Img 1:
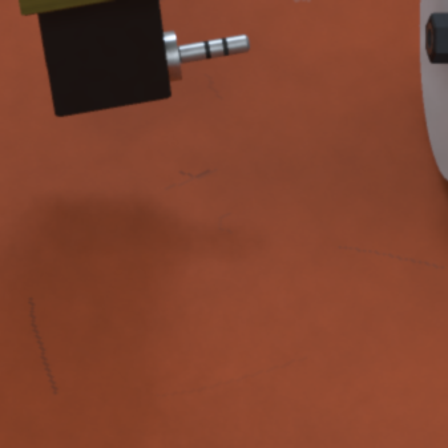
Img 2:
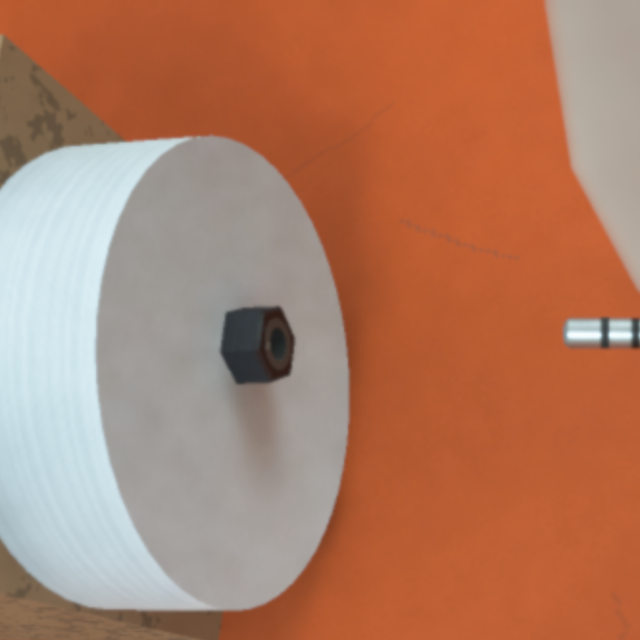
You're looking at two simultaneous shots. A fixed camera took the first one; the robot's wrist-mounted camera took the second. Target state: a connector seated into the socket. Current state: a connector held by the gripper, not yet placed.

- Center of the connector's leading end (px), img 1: (248, 42)
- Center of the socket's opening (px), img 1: (429, 38)
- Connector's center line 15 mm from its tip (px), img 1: (172, 56)
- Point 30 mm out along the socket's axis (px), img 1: (277, 42)
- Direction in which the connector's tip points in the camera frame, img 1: [0.99, -0.17, -0.02]
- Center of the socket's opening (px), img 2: (278, 344)
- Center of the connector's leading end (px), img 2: (564, 333)
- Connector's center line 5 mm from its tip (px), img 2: (608, 333)
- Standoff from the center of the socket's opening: 35.6 mm
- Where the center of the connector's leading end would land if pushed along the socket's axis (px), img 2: (277, 343)
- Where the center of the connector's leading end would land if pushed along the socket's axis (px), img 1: (429, 38)

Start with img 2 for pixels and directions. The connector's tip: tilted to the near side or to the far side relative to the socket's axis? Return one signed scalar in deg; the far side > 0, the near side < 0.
-9

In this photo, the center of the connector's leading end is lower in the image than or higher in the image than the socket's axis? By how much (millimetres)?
0.0 mm

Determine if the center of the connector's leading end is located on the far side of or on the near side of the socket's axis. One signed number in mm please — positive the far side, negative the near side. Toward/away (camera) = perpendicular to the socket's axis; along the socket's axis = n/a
0.0

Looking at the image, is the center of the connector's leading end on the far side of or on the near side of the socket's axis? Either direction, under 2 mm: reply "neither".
neither
